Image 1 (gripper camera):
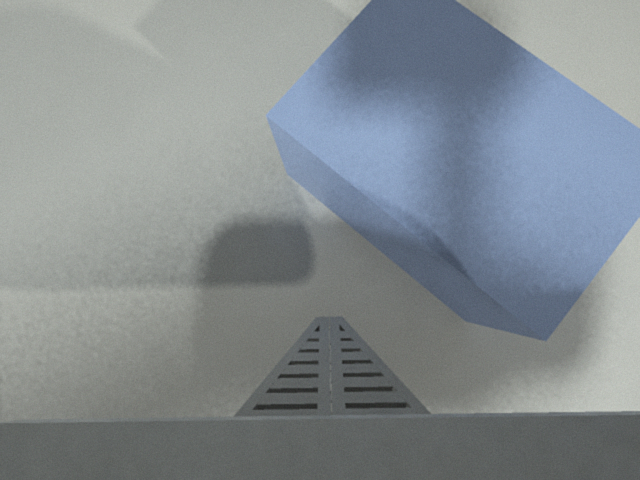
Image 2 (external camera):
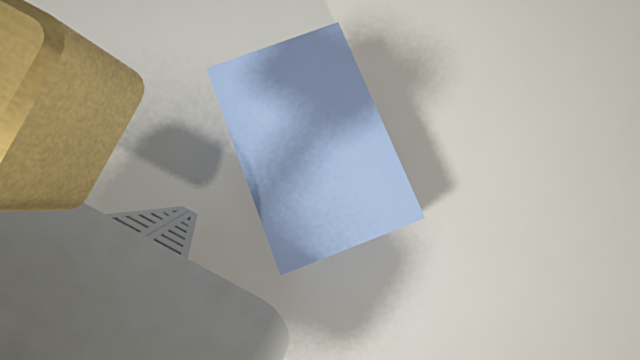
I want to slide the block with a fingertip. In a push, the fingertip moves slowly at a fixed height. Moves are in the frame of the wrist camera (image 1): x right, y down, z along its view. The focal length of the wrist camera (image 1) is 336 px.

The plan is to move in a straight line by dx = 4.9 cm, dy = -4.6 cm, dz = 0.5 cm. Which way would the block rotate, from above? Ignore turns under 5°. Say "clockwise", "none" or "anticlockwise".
anticlockwise
